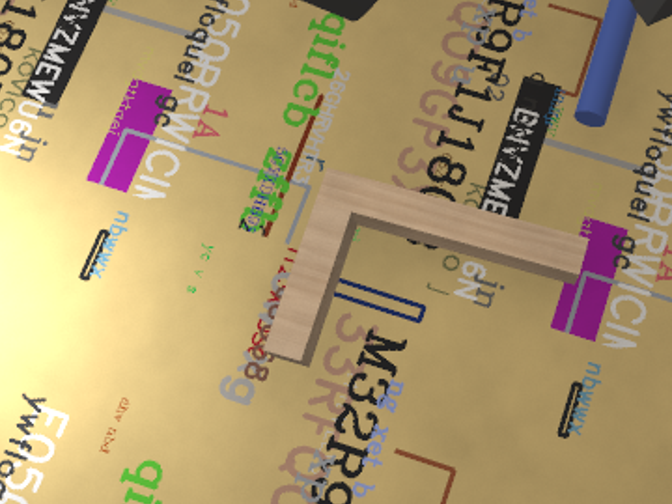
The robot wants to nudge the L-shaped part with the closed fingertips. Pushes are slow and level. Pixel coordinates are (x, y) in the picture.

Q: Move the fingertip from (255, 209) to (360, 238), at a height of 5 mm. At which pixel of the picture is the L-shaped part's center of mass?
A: (401, 247)

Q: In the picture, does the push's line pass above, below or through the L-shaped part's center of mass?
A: Through it

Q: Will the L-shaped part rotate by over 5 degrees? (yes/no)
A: no
